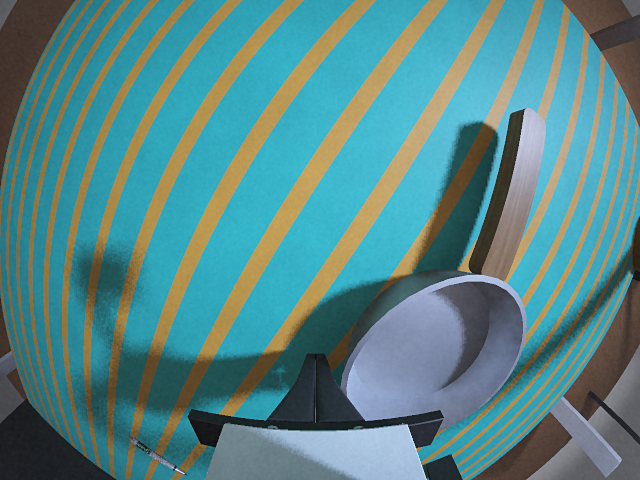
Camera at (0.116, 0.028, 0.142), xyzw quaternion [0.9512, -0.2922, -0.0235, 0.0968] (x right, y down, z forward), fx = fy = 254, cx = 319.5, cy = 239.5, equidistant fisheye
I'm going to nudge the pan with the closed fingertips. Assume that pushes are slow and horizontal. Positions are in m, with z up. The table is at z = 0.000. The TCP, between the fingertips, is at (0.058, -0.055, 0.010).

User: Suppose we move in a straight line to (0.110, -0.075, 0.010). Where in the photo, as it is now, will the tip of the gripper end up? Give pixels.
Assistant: (401, 336)

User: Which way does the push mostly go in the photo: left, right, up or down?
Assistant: right

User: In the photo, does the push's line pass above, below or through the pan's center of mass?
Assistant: Above it

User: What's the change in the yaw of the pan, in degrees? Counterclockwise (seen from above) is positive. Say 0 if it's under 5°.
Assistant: -7
